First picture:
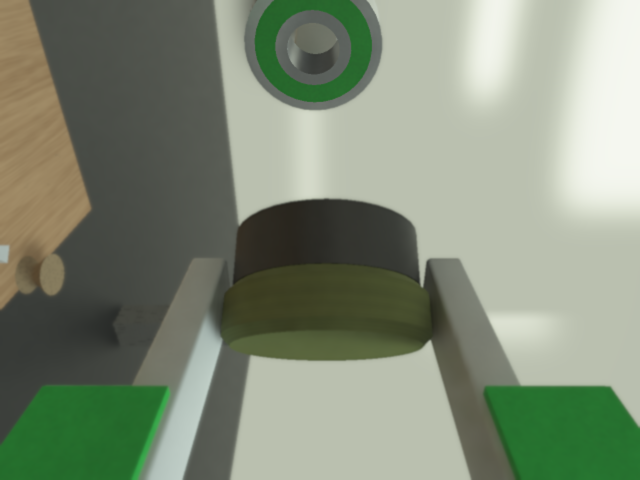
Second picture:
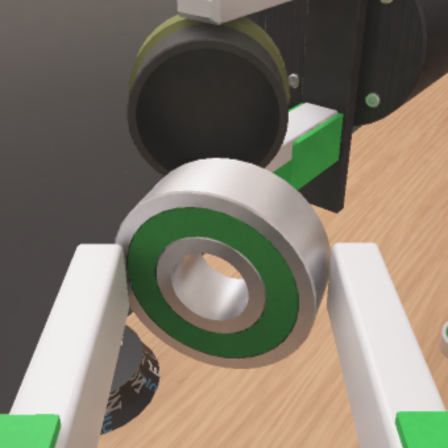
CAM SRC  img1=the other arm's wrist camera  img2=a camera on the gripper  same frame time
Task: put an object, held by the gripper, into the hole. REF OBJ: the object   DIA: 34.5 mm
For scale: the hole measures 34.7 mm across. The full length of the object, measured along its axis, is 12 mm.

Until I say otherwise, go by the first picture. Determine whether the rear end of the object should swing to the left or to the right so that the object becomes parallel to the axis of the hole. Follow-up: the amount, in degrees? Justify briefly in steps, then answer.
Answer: Leading end at (313, 49)
10 mm back along its center line: (314, 32)
If it were straight, that would be at (313, 20)
The difference has a component of 0.7 px to the right
At about 3.81 px/mm, that's 0.7 / 3.81 = 0.2 mm
Its rear end leans asin(0.2 / 10) = 1° that way, so its leading end points to the left
Answer: 1 degree left

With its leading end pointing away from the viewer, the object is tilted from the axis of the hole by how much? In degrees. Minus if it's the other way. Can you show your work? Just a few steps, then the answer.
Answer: Leading end at (313, 49)
10 mm back along its center line: (314, 32)
If it were straight, that would be at (313, 20)
The difference has a component of 10.6 px away from the viewer
At about 3.11 px/mm, that's 10.6 / 3.11 = 3.4 mm
Its rear end leans asin(3.4 / 10) = 20° that way, so its leading end points toward the viewer
Answer: -20

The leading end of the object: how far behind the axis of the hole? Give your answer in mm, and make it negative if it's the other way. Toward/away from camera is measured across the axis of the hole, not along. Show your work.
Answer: The first picture: leading end at (313, 49), hole at (326, 238)
The second picture: leading end at (233, 248), hole at (208, 119)
Let g be the gap along the axis, d the offset away from the first picture's camera, and s the offset to the right in the first picture
s ≈ -3.4 mm
In the first picture it looks 47.2 mm out along the axis: 0.92 g - 0.38 d - 0.01 s = 47.2
In the second picture it looks 5.7 mm across the axis (right is positive): -1.0 d - 0.1 s = 5.7
Solving: g = 49.1 mm, d = -5.4 mm
Answer: -5.4
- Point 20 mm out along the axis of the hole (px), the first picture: (326, 160)
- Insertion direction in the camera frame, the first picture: [0.00, 0.93, -0.38]
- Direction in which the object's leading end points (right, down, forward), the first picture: [-0.01, 0.74, -0.67]
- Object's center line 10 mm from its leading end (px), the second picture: (212, 281)
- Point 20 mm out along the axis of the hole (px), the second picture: (205, 157)
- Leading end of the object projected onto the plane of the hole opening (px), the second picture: (230, 132)
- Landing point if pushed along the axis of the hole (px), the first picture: (310, 228)

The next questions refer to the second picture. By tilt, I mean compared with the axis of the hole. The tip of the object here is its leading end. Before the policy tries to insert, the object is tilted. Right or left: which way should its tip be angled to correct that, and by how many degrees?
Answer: Left, 20 degrees
